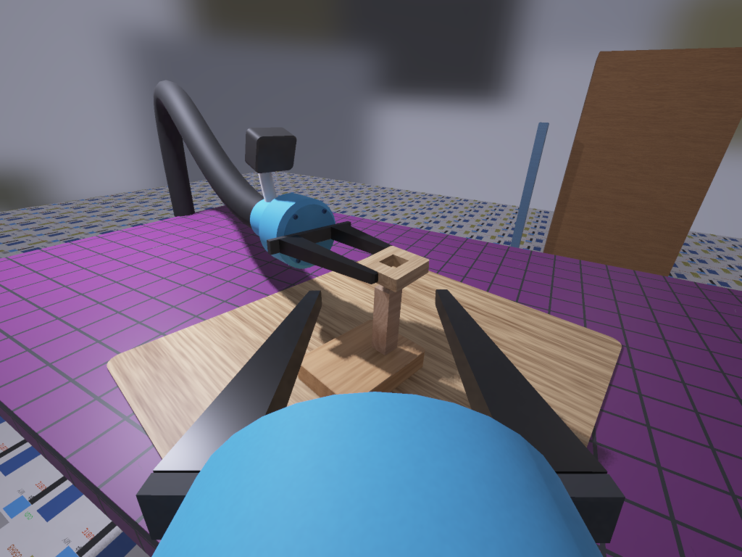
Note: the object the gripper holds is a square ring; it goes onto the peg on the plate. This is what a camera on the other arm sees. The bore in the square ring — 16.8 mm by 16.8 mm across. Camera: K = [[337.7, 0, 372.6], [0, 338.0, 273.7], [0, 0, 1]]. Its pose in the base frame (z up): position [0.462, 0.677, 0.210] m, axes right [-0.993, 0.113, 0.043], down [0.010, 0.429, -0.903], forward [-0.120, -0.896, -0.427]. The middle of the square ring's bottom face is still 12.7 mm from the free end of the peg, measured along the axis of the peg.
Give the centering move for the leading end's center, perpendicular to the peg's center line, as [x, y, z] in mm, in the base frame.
[2.9, -3.4, 0.0]
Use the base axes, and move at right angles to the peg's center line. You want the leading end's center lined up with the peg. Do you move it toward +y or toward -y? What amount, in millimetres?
3.4 mm -y
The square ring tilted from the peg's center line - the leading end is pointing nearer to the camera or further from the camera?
Further
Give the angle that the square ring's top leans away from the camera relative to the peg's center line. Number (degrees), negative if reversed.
-6
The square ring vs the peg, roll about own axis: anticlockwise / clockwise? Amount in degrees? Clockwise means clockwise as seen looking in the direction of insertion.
1° clockwise
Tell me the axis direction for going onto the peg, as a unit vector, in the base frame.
[0.00, 0.00, -1.00]
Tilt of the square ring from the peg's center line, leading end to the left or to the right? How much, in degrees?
4° right
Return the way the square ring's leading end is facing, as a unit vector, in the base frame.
[-0.09, -0.08, -0.99]
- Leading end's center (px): [393, 273]
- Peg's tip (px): [388, 285]
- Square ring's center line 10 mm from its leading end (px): [393, 262]
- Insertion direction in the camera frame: [-0.04, 0.90, 0.43]
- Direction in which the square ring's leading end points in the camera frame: [0.04, 0.86, 0.51]
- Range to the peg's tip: 27.9 cm
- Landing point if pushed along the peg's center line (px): [392, 287]
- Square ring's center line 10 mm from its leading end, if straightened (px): [394, 261]
